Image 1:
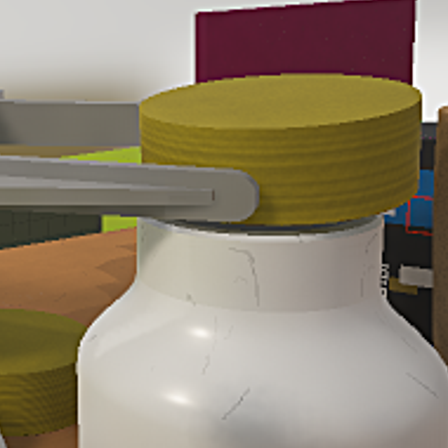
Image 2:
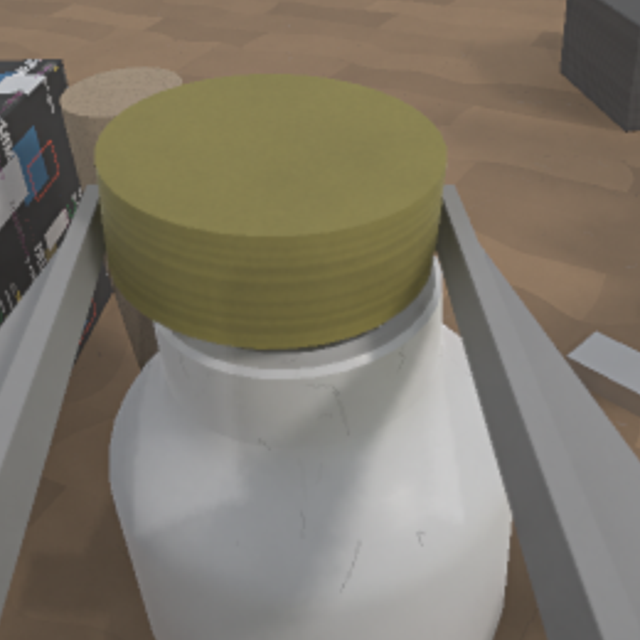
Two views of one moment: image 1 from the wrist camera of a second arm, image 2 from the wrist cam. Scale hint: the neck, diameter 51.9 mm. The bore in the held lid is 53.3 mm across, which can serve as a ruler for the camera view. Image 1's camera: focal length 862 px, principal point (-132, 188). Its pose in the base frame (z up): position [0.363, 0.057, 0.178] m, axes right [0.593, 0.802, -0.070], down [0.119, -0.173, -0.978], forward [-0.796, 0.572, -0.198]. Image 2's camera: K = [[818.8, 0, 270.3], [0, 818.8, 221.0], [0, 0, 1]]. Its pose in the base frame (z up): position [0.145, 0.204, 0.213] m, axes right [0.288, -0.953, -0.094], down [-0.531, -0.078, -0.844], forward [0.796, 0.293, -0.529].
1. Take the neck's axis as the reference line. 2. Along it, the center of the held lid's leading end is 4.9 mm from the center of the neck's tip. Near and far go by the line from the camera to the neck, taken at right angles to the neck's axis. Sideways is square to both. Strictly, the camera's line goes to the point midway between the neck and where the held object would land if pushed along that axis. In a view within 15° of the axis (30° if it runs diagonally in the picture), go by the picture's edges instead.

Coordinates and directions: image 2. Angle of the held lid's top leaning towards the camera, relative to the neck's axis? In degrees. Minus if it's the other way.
0.7
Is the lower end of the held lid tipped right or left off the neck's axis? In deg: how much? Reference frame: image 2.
5.4° left
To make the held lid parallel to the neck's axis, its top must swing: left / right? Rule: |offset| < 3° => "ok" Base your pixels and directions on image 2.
left
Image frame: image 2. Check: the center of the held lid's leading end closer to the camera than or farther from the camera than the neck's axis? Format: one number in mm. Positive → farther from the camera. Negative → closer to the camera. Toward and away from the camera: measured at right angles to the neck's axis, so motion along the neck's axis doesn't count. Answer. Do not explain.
3
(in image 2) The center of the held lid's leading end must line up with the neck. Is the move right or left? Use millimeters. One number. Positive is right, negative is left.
4
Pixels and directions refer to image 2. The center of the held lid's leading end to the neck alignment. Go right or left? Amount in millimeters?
4 mm right
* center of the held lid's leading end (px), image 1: (272, 184)
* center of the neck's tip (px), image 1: (253, 207)
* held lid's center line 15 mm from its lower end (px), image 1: (271, 121)
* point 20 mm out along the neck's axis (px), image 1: (255, 122)
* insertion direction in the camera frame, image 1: [0.07, 0.98, 0.20]
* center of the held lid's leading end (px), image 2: (270, 243)
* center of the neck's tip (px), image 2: (293, 273)
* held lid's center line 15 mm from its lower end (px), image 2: (270, 169)
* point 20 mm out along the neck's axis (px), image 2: (284, 175)
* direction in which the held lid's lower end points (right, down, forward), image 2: [0.00, 0.84, 0.54]
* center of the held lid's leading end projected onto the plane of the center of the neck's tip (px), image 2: (273, 265)
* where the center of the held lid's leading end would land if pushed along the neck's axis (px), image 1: (271, 205)
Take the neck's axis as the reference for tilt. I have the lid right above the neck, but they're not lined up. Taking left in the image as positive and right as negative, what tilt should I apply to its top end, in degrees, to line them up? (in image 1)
-1.5°
